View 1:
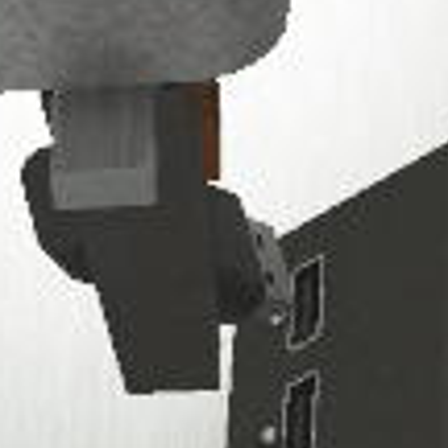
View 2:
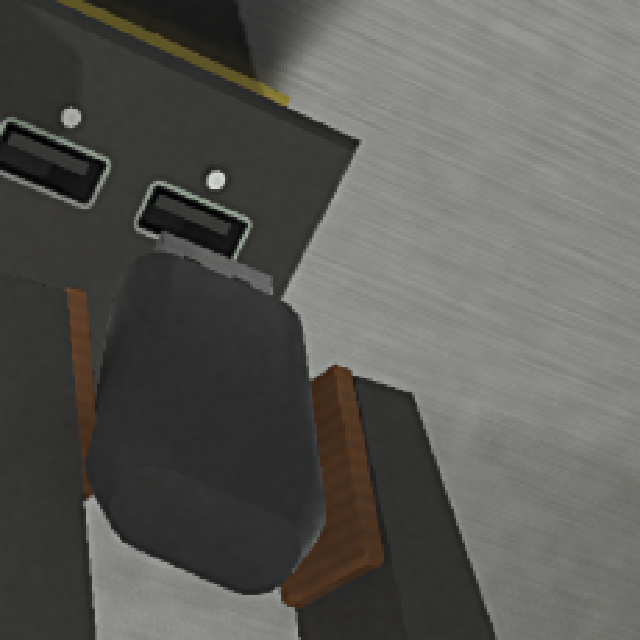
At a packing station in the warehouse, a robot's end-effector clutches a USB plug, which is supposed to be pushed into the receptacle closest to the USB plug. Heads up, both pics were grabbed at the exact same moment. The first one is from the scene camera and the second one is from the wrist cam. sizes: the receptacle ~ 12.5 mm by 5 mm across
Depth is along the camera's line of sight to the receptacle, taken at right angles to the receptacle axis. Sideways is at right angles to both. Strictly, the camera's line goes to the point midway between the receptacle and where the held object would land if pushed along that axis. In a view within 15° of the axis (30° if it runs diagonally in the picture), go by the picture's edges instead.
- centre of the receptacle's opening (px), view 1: [306, 302]
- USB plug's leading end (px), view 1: [271, 273]
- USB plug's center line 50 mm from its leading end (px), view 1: [66, 204]
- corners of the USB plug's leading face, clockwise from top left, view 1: [244, 238], [274, 224], [298, 308], [269, 321]
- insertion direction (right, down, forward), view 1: [0.78, 0.41, 0.47]
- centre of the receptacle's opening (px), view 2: [192, 224]
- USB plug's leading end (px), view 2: [207, 271]
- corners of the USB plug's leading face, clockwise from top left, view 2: [162, 229], [272, 276], [252, 313], [143, 266]
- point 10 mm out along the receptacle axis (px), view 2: [237, 250]
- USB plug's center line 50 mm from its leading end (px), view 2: [203, 511]
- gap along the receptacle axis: 9.3 mm
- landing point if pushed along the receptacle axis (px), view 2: [167, 245]
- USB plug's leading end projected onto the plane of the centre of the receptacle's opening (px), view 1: [323, 303]
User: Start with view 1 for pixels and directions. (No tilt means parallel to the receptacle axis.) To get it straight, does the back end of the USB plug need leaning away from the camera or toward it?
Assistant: Away from the camera
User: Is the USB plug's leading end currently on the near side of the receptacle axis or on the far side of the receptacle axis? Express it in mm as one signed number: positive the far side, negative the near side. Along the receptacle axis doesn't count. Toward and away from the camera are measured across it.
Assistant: -3.5
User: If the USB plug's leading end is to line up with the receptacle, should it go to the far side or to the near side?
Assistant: far side
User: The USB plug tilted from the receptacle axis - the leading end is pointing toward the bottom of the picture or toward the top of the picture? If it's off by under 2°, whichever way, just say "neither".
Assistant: up
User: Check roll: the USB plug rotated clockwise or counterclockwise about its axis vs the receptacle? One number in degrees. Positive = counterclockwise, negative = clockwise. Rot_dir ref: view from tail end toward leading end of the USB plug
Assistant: 5
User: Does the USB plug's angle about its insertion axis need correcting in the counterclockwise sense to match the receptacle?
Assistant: No.
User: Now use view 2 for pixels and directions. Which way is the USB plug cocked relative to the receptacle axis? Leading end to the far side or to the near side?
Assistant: far side
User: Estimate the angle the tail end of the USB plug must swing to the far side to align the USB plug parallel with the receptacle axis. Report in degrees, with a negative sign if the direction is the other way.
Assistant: 22
